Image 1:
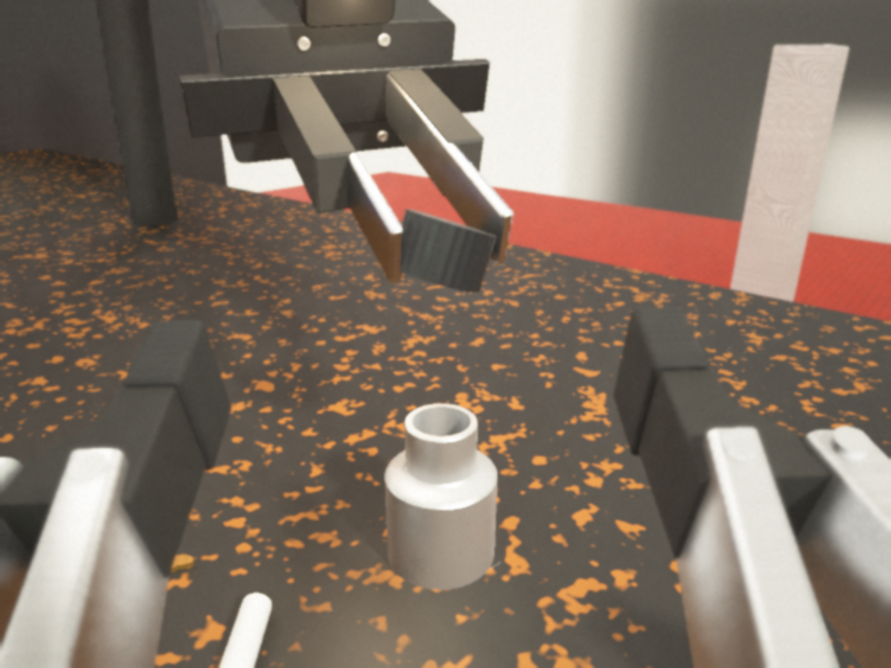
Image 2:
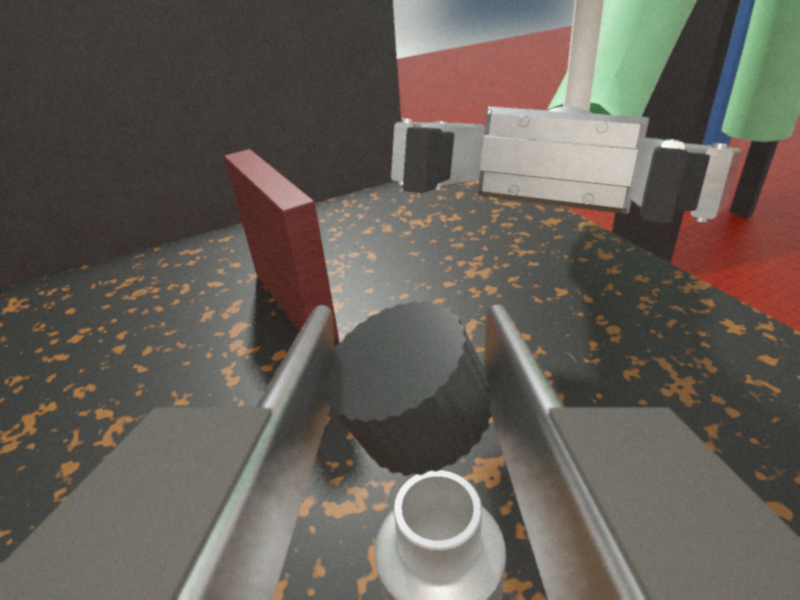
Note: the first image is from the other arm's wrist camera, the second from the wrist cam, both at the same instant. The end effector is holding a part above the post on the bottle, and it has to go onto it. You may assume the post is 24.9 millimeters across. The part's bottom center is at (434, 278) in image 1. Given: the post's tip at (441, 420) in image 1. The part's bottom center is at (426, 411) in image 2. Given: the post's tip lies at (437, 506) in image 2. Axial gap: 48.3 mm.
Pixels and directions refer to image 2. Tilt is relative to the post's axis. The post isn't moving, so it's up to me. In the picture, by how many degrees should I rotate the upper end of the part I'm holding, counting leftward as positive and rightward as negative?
-19.5°
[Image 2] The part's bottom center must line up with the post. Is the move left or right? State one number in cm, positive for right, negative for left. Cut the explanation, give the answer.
0.13
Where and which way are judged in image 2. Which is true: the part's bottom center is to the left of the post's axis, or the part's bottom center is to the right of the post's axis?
Left
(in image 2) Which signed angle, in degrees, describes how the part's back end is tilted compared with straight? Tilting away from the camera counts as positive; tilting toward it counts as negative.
-3.5°
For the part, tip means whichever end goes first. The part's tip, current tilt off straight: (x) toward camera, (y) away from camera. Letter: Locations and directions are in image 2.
y
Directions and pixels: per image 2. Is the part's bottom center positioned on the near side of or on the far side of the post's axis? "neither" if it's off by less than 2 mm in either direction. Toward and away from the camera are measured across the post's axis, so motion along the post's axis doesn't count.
Near side
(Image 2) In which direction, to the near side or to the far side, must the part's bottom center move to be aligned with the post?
Far side
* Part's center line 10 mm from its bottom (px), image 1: (443, 248)
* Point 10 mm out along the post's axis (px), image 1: (441, 394)
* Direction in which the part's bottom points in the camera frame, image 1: [-0.29, 0.94, 0.19]
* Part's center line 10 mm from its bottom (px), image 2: (408, 383)
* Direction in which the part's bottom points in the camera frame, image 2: [0.40, 0.71, 0.58]
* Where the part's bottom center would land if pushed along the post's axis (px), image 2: (434, 535)
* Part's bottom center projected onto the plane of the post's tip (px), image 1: (435, 408)
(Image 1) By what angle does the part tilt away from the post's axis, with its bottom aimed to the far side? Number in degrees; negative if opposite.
-10.8
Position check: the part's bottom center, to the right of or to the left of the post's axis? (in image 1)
Left
